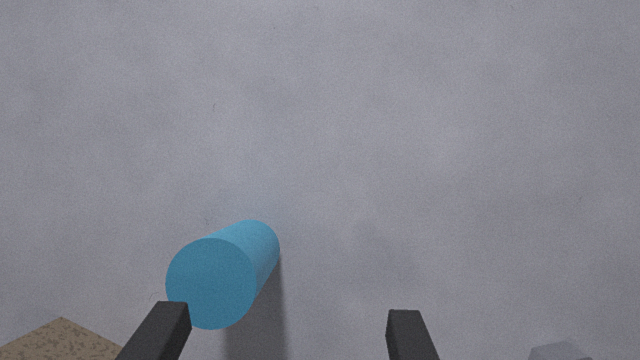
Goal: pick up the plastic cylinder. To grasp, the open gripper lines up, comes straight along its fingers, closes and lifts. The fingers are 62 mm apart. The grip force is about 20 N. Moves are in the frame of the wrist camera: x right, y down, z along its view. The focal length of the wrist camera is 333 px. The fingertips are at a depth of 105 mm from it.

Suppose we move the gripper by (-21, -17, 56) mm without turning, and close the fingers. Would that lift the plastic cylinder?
Yes

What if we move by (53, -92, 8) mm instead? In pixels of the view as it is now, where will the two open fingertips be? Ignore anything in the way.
(354, 36) and (538, 40)

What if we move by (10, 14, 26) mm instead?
(241, 325) and (399, 331)

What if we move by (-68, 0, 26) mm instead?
(44, 288) and (200, 294)

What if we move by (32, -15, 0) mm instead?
(292, 267) and (490, 274)

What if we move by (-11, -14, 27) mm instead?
(189, 253) and (345, 258)
